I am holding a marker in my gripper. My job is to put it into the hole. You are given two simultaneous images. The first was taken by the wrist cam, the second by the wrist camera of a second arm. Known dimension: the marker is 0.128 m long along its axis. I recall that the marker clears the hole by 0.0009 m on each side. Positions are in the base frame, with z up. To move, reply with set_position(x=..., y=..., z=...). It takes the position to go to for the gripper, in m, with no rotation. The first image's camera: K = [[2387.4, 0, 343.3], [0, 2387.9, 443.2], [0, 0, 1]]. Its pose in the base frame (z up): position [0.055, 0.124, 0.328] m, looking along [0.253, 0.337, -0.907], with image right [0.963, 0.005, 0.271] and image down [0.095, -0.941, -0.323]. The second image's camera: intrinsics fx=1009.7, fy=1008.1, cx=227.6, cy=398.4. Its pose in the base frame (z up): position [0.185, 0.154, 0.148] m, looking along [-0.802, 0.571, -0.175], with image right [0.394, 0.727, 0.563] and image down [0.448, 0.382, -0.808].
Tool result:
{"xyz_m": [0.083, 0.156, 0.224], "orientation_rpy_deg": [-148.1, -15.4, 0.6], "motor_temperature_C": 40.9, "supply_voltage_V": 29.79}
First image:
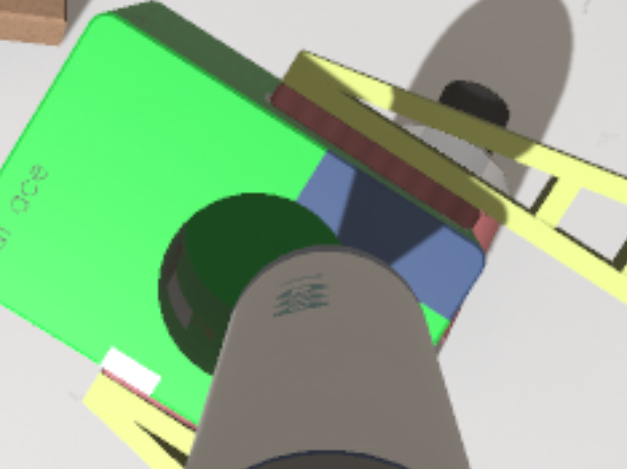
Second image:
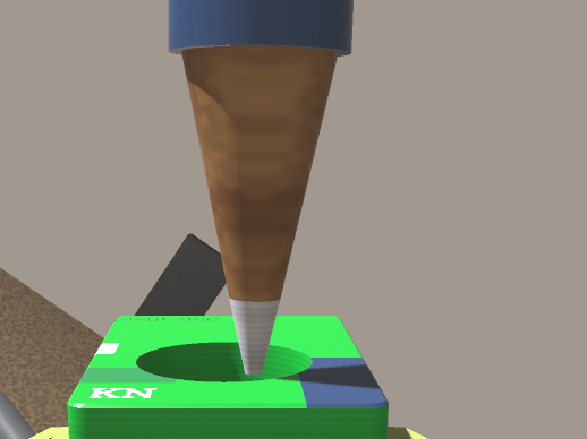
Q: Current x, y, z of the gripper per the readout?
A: [0.083, 0.156, 0.224]
